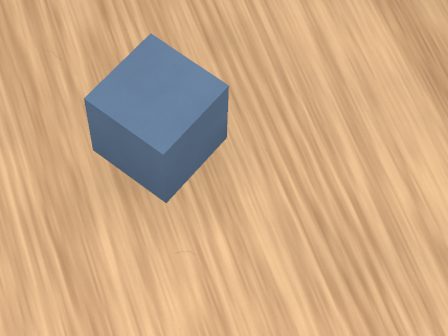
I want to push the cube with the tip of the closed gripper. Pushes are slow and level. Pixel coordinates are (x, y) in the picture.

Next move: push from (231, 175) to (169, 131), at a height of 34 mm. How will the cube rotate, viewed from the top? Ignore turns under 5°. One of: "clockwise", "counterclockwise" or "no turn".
clockwise
